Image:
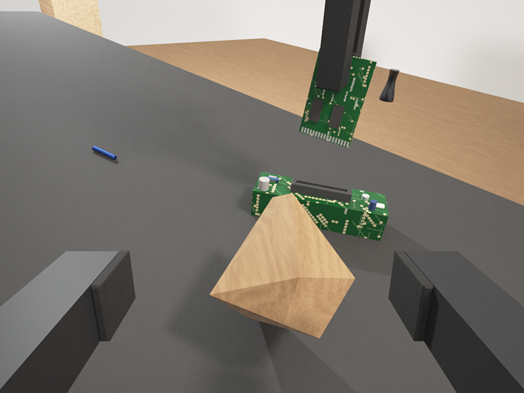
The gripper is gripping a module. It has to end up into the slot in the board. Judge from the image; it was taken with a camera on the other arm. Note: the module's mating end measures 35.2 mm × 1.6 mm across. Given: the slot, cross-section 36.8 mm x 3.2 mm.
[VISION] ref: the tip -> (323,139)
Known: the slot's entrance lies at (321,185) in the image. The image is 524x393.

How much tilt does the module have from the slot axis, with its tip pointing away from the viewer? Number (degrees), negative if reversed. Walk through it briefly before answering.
If it were straight, the module would be seen about 68° from end-on
It's seen about 73° from end-on
Its top leans 73 - 68 = 5° away from the viewer, so its tip points toward the viewer
So: -5

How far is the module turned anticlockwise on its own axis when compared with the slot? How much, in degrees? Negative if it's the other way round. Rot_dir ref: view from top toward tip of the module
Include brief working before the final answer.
Across its tip, its midline runs from (299,131) to (348,148)
Matched to the slot, that would run from (297,133) to (349,145)
So it's rolled about 16° clockwise
So: -16

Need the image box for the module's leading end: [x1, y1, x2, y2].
[298, 131, 349, 148]

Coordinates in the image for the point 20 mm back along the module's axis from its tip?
(331,109)

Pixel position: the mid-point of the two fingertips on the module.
(337,82)

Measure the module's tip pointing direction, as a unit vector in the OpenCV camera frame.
[-0.18, 0.86, 0.47]

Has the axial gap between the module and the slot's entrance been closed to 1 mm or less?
No

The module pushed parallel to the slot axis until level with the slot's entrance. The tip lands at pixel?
(314,184)

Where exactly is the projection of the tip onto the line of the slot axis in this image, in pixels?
(331,140)
